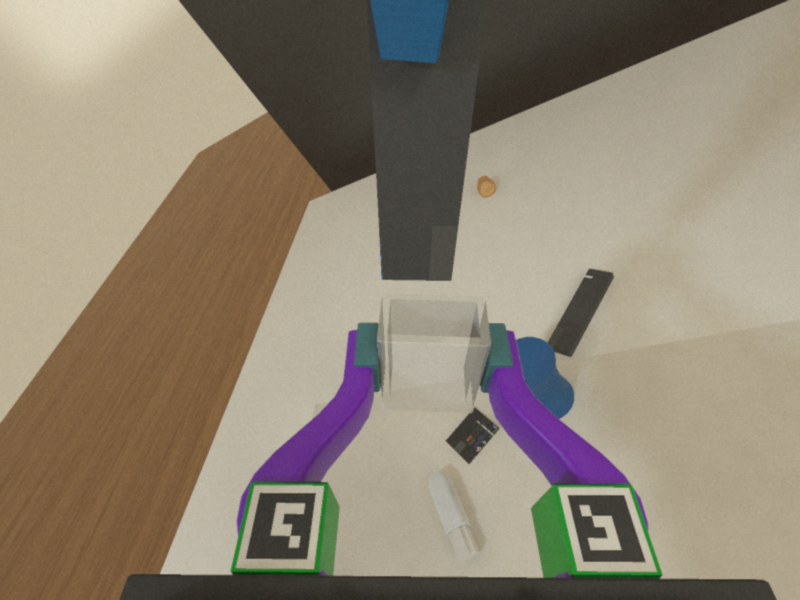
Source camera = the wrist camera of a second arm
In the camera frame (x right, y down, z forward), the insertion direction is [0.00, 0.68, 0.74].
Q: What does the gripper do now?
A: Move the grasped block 5.3 mm to the right and 4.0 mm toward the viewer. Then push it straight in.
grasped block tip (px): [416, 274]
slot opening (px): [433, 317]
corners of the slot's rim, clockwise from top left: [390, 298], [477, 301], [480, 337], [387, 334]
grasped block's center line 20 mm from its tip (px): [418, 209]
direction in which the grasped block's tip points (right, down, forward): [0.00, 0.68, 0.74]
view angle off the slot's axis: 40°
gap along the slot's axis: 11.8 mm
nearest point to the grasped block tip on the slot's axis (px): [436, 287]
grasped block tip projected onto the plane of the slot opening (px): [415, 305]
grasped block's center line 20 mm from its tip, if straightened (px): [418, 209]
